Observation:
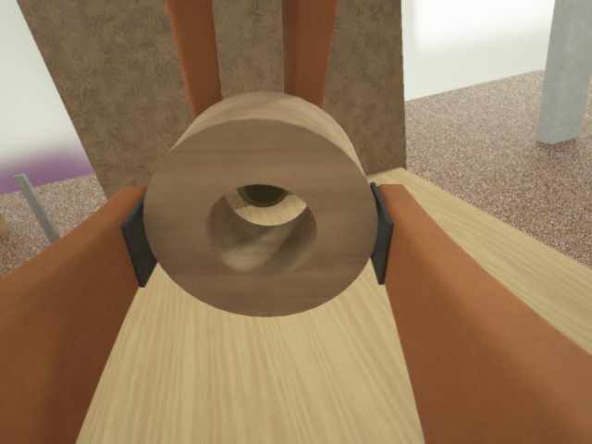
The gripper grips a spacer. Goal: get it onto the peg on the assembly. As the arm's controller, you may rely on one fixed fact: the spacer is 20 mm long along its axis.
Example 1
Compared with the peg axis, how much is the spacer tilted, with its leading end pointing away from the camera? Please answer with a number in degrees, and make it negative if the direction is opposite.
-3
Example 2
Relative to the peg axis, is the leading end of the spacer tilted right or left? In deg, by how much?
11 degrees right
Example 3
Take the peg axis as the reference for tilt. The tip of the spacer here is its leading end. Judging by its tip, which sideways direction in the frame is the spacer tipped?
Right
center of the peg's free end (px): (264, 184)
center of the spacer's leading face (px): (267, 187)
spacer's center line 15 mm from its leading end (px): (263, 220)
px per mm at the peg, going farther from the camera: 3.8
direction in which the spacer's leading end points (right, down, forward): [-0.01, -0.54, 0.84]
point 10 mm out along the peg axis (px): (269, 198)
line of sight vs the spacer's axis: 26 degrees
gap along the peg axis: 4 mm
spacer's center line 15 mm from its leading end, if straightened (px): (276, 213)
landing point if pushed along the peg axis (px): (265, 181)
